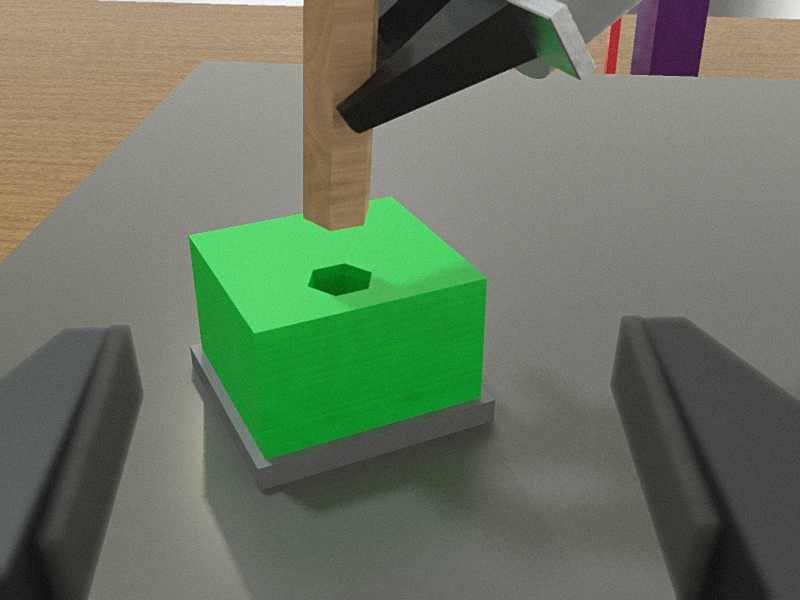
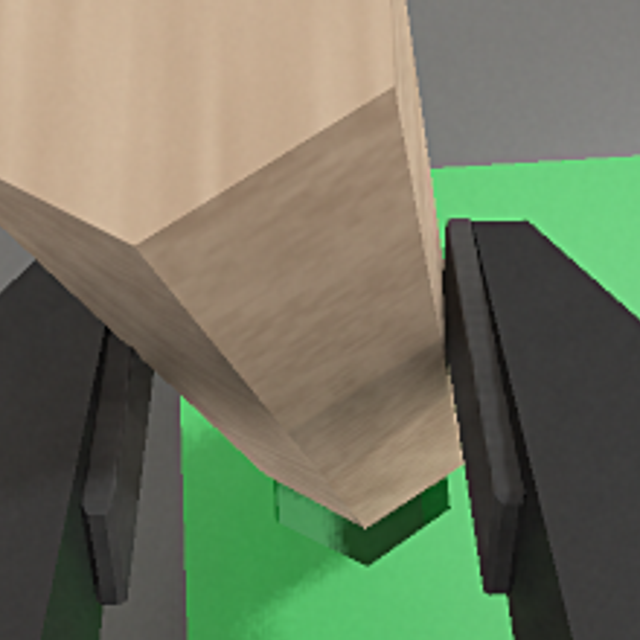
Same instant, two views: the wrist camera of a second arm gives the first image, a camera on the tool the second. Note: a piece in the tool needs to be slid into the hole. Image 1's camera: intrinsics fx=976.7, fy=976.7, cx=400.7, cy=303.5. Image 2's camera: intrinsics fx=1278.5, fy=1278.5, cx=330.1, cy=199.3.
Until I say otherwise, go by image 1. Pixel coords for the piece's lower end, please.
(336, 212)

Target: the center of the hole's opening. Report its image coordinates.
(340, 279)

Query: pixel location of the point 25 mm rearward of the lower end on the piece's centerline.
(338, 147)

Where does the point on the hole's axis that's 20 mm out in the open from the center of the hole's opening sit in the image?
(338, 228)

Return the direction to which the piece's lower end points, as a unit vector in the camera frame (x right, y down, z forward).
[-0.06, 0.79, 0.61]

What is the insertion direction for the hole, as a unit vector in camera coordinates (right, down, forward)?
[0.00, 0.87, 0.50]

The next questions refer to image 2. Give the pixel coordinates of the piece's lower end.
(361, 412)

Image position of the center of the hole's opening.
(359, 464)

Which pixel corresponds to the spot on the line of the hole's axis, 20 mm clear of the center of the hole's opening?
(365, 431)

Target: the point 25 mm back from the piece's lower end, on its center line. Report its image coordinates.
(331, 352)

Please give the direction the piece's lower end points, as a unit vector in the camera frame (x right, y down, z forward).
[0.13, 0.36, 0.92]

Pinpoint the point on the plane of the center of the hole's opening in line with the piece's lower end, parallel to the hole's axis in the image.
(353, 458)

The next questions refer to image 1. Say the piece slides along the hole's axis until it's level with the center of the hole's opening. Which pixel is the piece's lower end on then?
(338, 280)

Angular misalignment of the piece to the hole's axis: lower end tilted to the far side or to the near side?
Far side

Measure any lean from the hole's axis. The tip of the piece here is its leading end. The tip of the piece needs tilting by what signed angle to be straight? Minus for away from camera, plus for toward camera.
+8°

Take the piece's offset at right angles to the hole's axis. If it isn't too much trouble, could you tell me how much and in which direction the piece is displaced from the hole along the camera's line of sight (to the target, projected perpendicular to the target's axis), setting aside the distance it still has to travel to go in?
1.0 mm toward the camera

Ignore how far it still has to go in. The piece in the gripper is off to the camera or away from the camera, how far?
To the camera, 1.0 mm.

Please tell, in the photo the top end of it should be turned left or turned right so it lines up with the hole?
left

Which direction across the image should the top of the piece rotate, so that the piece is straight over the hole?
Left

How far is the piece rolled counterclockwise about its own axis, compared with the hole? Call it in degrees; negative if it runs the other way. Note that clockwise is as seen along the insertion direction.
-3
